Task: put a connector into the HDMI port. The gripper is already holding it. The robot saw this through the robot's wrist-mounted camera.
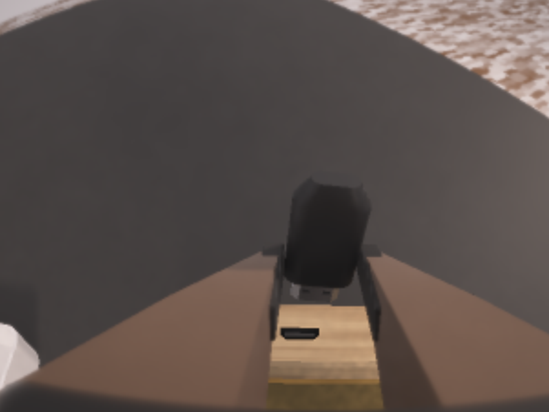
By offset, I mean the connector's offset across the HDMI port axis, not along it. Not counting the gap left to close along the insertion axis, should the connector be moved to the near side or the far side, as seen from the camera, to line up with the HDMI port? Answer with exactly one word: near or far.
far

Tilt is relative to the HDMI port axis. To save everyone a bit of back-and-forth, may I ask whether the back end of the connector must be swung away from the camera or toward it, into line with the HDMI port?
Toward

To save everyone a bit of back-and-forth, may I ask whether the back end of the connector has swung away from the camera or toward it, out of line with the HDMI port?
Away

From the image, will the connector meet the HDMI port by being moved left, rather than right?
Yes

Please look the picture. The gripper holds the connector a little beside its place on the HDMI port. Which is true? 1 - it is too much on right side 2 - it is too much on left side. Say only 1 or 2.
1

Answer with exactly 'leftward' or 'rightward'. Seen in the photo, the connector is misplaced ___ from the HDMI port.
rightward

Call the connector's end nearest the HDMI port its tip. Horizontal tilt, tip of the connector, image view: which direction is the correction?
Right

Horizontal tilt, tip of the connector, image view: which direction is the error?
Left
